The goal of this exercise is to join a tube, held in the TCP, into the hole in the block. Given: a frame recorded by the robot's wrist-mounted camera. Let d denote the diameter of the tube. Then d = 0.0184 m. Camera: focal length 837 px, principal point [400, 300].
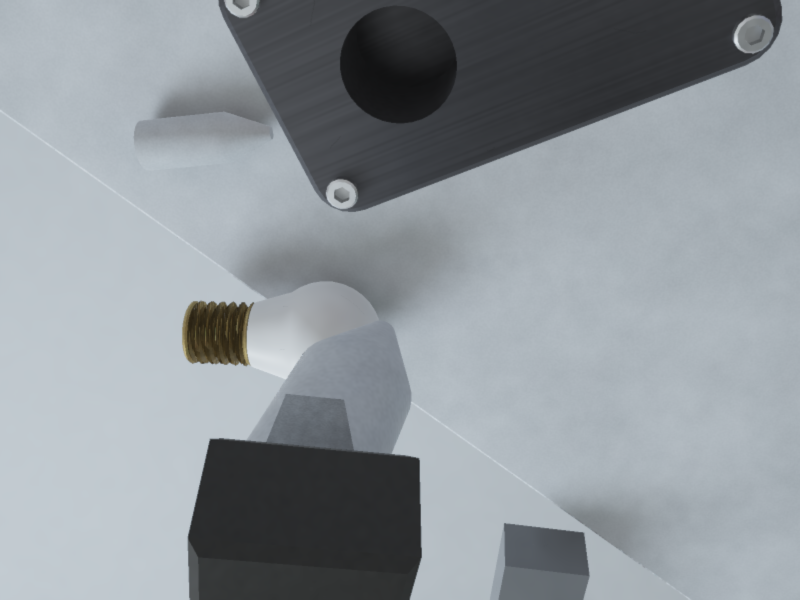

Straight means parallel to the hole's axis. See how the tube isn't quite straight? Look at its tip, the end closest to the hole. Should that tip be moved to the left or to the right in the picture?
Left

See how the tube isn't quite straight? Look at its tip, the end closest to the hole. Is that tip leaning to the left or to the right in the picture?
Right

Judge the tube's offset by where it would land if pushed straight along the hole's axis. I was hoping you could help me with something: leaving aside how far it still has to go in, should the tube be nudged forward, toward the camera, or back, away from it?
forward
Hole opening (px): [398, 66]
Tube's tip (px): [382, 332]
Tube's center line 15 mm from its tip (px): [355, 382]
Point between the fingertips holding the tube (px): [306, 470]
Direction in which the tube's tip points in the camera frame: [0.25, -0.48, 0.84]
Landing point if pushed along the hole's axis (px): [397, 256]
